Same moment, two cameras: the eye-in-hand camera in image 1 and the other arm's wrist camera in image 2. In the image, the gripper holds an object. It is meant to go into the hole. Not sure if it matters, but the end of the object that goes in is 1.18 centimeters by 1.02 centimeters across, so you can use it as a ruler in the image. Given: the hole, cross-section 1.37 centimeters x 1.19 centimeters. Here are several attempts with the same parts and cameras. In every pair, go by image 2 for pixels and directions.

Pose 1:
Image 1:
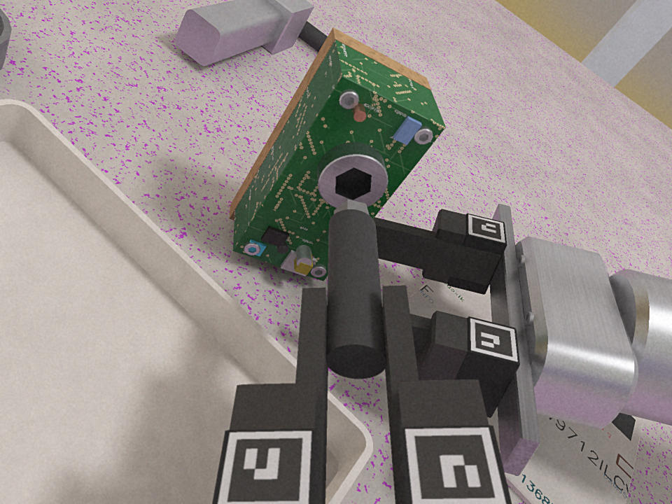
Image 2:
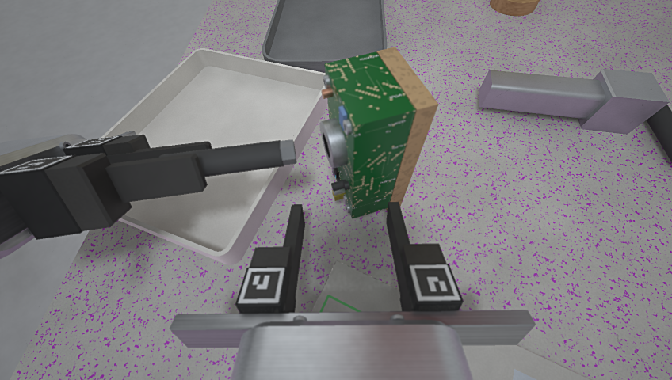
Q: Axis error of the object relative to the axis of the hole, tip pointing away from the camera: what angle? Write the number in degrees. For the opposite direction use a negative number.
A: -3.0
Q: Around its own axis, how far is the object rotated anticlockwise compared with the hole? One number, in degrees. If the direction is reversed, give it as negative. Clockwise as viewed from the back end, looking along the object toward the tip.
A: 15.1
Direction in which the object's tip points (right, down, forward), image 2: [0.99, -0.14, 0.09]

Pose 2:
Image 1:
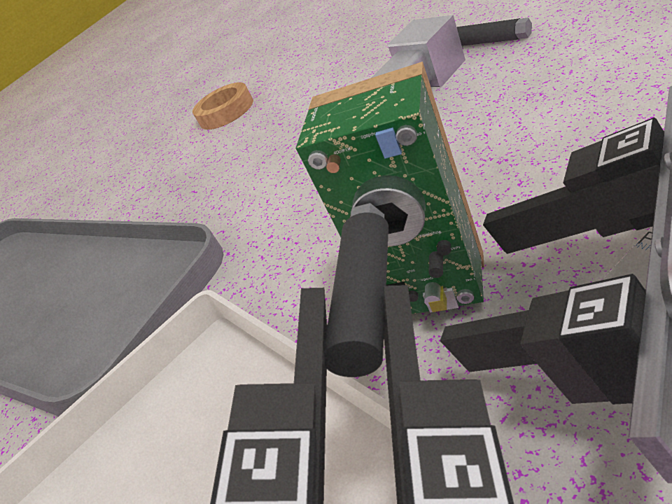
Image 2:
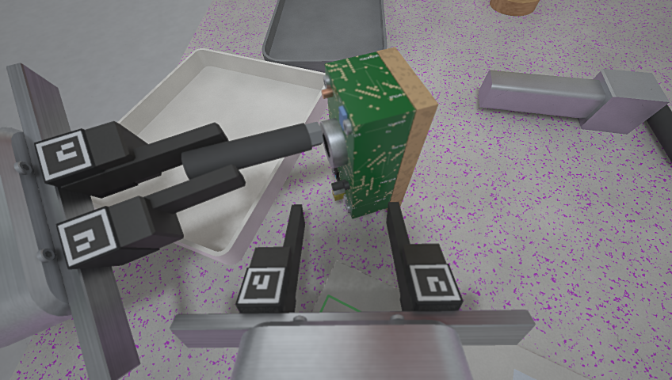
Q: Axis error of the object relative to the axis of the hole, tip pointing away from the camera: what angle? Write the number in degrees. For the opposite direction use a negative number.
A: 6.6
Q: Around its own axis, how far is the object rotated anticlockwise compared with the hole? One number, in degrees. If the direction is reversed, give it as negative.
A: -2.0
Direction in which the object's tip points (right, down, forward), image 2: [0.93, -0.29, 0.23]

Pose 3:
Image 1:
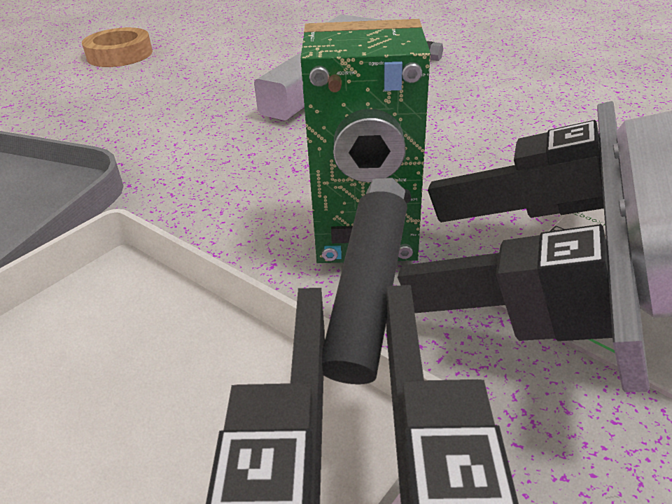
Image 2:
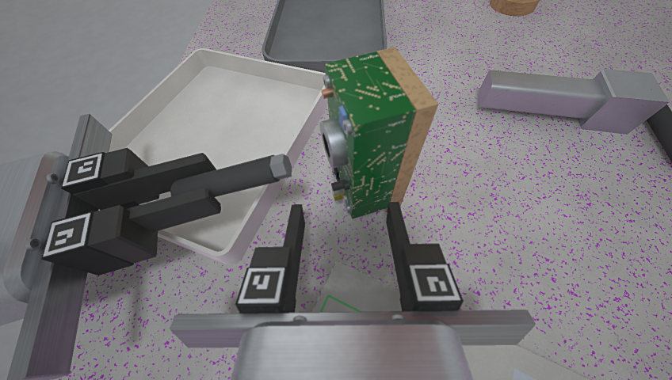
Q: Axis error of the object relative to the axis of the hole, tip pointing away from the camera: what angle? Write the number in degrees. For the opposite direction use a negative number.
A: -18.4
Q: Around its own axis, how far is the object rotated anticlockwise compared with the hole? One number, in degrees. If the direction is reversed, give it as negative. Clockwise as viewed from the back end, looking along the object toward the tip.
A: 10.9
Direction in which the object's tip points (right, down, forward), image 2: [0.96, -0.22, -0.20]

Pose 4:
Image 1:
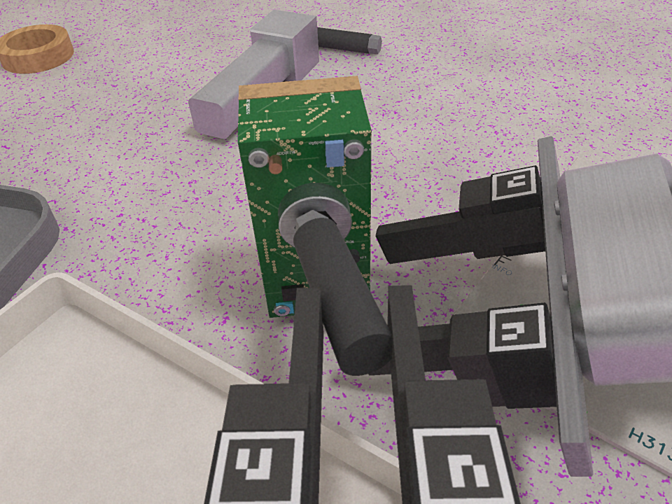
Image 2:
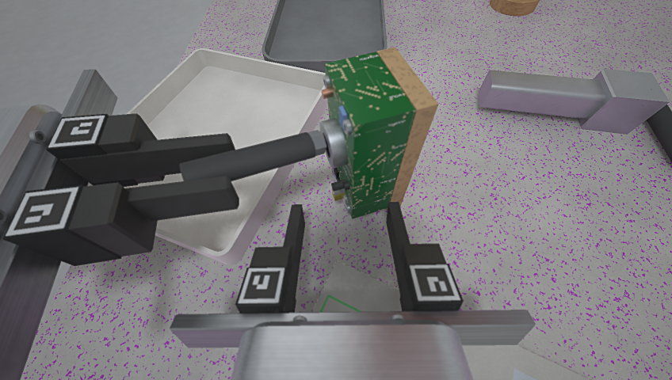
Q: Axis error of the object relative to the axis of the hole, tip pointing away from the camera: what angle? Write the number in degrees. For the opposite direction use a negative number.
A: 13.8
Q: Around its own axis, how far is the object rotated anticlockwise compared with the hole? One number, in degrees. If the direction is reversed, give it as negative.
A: 20.1
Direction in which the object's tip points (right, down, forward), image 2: [0.89, -0.31, 0.35]
